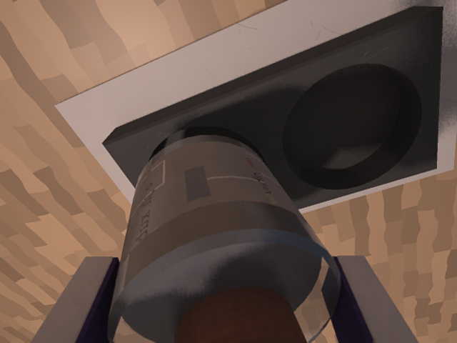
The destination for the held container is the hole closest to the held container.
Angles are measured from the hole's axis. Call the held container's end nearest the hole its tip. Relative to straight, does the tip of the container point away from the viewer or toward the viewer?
away

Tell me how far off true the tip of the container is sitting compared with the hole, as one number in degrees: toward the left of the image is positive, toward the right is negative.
10°

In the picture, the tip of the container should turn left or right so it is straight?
right

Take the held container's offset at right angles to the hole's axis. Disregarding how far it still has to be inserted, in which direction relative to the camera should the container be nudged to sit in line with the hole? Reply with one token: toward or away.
away

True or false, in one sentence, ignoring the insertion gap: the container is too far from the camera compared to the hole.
False, it is not too far from the camera.
